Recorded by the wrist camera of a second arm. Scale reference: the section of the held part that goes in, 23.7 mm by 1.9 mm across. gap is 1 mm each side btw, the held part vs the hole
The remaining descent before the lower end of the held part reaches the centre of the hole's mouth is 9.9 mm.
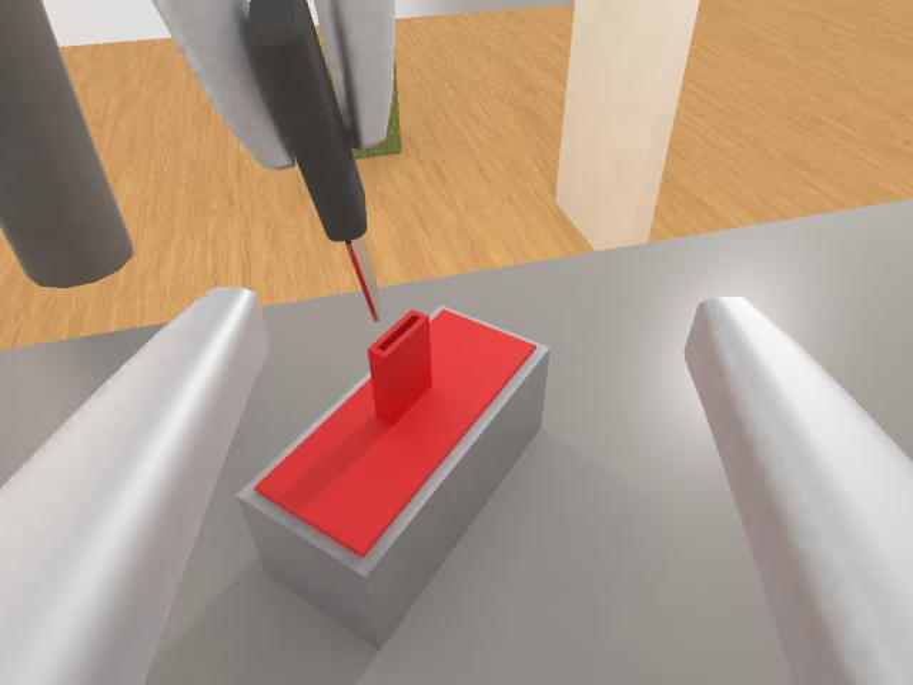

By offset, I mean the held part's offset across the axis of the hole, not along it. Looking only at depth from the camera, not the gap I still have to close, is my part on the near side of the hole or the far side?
It's on the far side.
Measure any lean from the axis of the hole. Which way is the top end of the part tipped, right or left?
It's tipped left.
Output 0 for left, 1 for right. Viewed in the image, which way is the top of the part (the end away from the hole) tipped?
0
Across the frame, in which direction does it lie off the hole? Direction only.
left
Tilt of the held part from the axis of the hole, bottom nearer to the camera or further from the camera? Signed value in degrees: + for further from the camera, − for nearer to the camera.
17.8
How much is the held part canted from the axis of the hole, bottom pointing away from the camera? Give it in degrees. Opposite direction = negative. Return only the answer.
17.8
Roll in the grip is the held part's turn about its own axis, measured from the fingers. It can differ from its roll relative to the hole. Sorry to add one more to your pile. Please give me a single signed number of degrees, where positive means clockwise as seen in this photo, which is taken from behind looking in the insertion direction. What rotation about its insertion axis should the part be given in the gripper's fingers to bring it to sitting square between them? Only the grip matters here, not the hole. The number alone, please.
-19.6
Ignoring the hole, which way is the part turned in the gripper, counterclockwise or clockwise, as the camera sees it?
It's turned clockwise in the gripper.
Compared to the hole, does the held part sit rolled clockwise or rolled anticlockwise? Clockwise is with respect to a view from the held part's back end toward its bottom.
anticlockwise
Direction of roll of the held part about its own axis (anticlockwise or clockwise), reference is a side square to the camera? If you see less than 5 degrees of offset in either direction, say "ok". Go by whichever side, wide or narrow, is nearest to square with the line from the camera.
clockwise
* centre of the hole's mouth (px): x=399, y=332
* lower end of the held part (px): x=378, y=307
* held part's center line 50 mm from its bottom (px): x=350, y=227
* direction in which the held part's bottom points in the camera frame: [0.09, 0.51, 0.86]
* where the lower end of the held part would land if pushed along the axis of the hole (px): x=380, y=326
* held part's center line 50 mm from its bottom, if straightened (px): x=366, y=197
